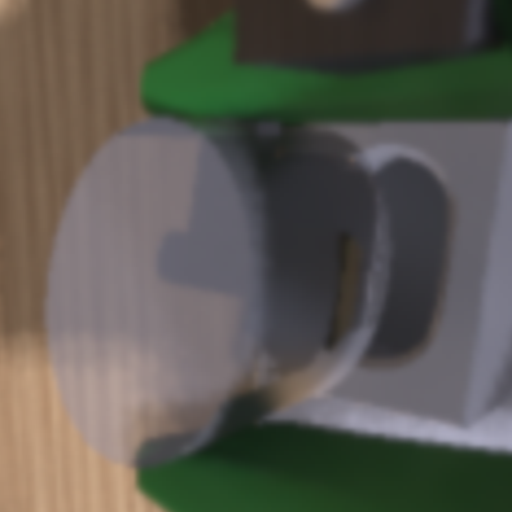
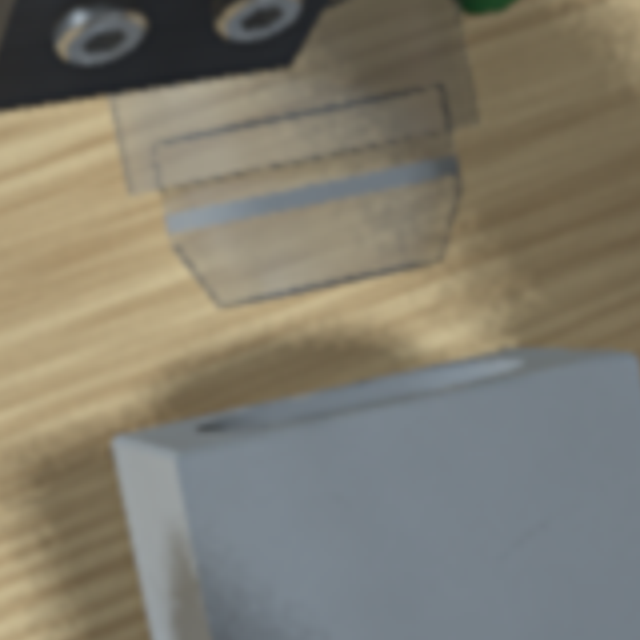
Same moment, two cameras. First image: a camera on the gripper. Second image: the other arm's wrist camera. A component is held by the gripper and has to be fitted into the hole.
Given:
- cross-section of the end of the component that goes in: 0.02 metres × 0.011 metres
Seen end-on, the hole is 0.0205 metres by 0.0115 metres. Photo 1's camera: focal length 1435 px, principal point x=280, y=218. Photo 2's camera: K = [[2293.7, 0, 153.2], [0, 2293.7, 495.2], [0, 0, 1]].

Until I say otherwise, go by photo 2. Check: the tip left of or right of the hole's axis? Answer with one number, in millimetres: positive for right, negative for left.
-1
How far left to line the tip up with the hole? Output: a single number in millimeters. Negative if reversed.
-1
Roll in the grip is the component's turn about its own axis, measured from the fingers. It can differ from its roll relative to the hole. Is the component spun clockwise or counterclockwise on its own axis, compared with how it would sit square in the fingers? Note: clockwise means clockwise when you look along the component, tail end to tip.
Clockwise
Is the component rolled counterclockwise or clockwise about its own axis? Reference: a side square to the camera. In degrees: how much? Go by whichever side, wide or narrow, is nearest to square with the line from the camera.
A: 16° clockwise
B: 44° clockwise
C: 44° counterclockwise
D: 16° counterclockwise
D
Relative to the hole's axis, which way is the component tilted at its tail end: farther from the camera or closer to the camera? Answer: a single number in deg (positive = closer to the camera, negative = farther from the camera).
0
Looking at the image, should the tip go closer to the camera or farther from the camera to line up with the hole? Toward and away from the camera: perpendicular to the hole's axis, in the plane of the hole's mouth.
Closer
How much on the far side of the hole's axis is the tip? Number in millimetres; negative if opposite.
+2
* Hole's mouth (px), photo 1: x=384, y=258
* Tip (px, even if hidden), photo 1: x=337, y=258
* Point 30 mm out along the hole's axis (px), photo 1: x=271, y=281
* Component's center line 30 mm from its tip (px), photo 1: x=205, y=283
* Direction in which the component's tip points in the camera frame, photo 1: [0.37, -0.04, 0.93]
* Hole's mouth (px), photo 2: x=360, y=395
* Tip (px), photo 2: x=330, y=284
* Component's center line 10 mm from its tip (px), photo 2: x=301, y=135
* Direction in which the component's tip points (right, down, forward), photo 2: [0.20, 0.97, 0.12]
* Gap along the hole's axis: 7 mm
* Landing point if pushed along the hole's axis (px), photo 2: x=351, y=393
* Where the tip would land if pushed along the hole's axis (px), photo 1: x=362, y=253
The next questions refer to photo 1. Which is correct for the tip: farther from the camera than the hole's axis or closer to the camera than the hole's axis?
Farther
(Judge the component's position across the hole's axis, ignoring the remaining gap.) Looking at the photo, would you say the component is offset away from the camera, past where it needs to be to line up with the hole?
Yes
